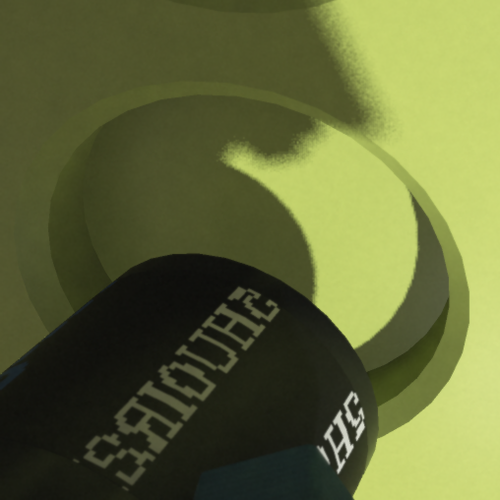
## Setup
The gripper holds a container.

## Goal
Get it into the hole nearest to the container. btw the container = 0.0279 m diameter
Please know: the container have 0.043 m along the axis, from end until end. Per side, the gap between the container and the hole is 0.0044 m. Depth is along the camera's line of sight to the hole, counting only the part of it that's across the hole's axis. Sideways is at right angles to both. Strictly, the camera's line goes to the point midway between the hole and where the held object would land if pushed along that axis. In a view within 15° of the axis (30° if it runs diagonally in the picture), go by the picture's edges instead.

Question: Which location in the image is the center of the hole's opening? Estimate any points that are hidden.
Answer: (242, 294)
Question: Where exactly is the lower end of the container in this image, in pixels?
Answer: (242, 376)
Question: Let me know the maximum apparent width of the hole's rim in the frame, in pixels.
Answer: 423
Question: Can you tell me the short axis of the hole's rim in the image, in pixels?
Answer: 316
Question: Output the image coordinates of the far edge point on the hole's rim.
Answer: (183, 420)
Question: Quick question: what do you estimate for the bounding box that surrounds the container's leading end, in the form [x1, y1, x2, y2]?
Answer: [126, 263, 364, 477]
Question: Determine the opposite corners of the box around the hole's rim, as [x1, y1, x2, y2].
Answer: [37, 105, 446, 441]
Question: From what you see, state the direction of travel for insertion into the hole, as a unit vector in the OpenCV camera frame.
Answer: [0.09, -0.54, 0.84]
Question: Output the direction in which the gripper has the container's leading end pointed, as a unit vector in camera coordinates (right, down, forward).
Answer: [0.26, -0.46, 0.85]
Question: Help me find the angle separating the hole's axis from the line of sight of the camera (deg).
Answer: 42
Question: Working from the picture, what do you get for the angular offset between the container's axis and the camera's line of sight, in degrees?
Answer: 48
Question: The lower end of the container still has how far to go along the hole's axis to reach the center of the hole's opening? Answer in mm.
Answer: 2.4 mm
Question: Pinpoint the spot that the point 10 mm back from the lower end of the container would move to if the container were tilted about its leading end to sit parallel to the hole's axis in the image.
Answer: (205, 459)
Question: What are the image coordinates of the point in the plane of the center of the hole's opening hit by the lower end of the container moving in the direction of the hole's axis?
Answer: (250, 359)
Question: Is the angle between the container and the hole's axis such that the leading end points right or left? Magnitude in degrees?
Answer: 11° right
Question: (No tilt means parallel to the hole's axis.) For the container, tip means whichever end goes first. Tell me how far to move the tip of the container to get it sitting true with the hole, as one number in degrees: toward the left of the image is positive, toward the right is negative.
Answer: 11°
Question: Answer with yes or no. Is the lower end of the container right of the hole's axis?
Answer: Yes
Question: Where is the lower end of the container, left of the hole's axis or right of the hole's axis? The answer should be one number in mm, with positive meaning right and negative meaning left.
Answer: 3.2
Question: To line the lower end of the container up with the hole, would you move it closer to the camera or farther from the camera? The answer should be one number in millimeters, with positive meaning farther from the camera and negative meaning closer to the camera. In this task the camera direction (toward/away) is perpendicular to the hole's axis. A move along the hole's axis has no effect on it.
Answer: -6.9
